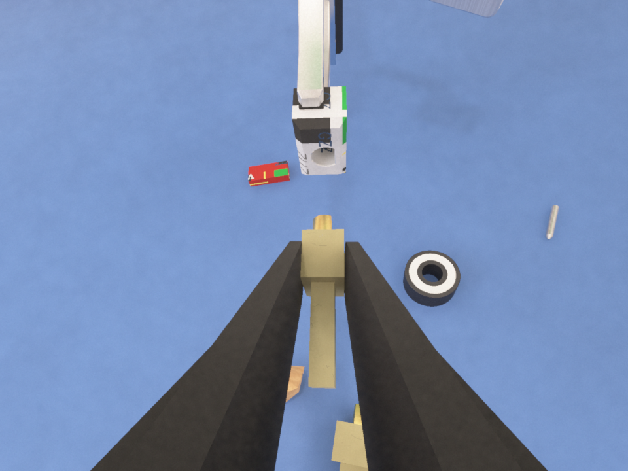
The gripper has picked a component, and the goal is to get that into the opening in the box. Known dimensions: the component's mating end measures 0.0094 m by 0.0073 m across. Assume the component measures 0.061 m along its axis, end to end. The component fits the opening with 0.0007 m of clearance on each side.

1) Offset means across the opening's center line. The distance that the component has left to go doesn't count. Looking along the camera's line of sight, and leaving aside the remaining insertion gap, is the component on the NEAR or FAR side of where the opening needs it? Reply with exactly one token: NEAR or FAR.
FAR
